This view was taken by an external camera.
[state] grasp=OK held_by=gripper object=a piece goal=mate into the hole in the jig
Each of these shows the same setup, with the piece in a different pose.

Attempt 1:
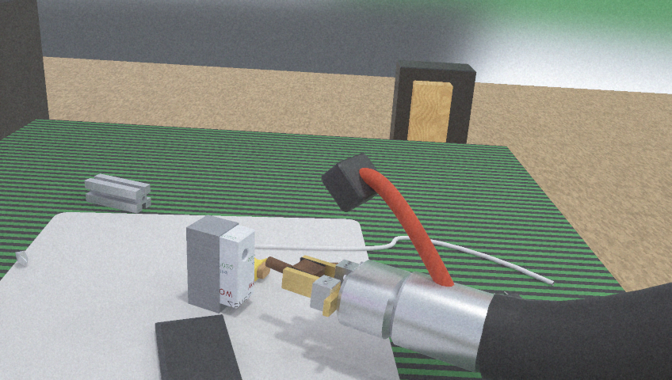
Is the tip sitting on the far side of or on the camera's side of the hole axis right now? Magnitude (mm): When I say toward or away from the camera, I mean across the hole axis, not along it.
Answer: Camera's side, 1.8 mm

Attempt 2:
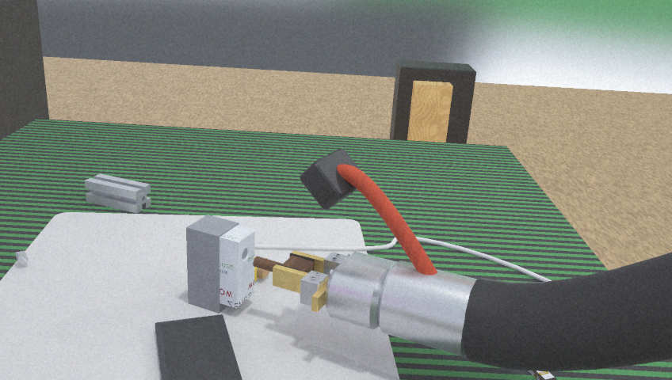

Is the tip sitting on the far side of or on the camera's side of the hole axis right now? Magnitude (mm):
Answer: Far side, 2.0 mm

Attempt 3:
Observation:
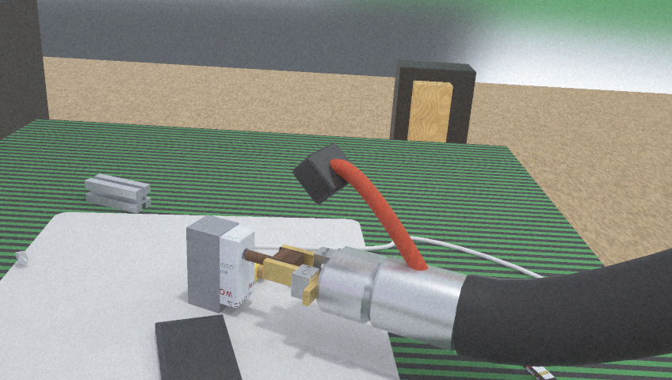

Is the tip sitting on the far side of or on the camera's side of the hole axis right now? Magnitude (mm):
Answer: 0.0 mm

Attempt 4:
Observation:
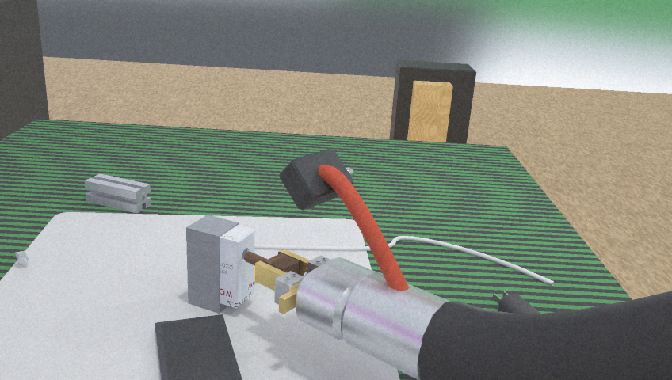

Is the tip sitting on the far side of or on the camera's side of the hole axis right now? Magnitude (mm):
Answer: Camera's side, 2.3 mm

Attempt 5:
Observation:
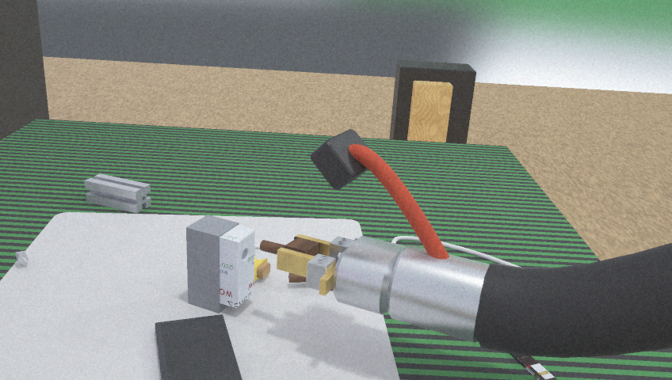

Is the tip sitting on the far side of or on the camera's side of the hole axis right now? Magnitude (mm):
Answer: Camera's side, 7.9 mm

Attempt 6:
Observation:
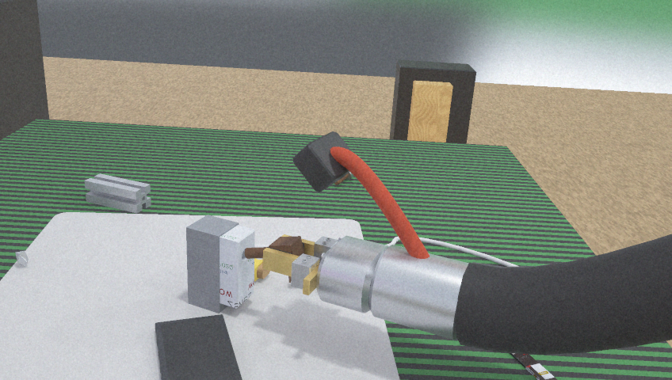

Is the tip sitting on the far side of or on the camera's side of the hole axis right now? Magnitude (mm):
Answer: Camera's side, 3.3 mm

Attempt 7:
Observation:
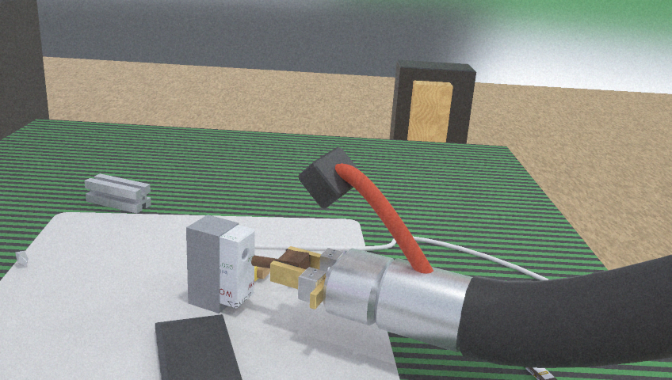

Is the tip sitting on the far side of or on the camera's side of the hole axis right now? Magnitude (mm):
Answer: Far side, 10.5 mm

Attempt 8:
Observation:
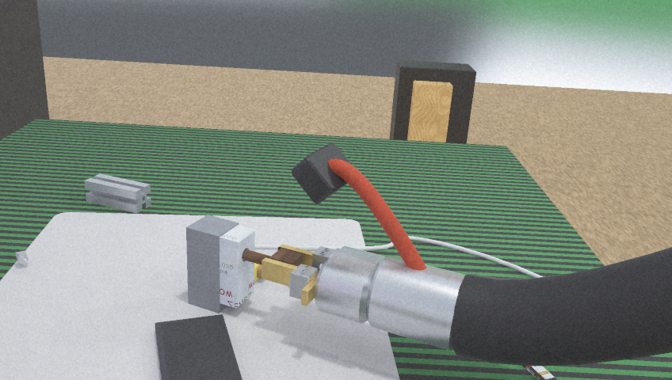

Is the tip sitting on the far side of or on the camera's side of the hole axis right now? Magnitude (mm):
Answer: Far side, 0.1 mm
